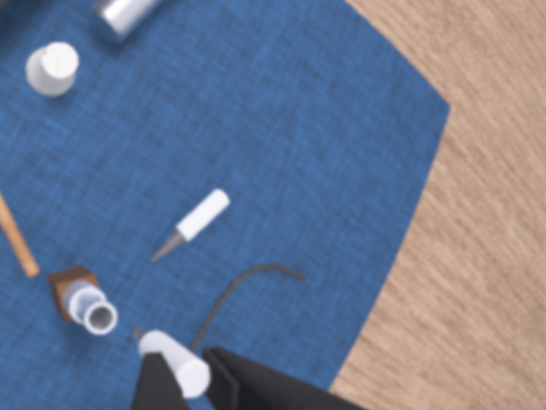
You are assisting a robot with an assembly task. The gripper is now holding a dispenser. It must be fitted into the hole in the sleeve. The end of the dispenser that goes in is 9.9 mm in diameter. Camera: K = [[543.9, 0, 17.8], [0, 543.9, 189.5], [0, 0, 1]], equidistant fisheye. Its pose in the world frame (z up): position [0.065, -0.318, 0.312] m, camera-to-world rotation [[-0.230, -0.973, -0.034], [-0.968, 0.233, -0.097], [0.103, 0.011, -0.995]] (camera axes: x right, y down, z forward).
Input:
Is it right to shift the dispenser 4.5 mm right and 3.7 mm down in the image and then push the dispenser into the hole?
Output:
Not yet. That move goes the wrong way. Move the dispenser 4.5 mm left and 3.7 mm down in the image. Then guide it straight in.
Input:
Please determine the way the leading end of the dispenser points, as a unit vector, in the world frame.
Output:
[0.00, -0.01, -1.00]
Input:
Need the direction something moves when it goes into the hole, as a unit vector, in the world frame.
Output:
[0.00, 0.00, -1.00]
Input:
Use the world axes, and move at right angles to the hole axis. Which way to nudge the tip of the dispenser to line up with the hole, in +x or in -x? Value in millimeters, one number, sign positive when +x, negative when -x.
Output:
-2.6
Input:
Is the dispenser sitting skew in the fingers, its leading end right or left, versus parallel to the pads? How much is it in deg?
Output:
left, 10°
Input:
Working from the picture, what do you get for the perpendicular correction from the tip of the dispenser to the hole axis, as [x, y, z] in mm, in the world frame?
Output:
[-2.6, 5.2, 0.0]
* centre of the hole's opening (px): (100, 318)
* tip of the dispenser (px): (133, 329)
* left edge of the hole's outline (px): (88, 318)
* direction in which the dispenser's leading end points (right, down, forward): [-0.09, -0.01, 1.00]
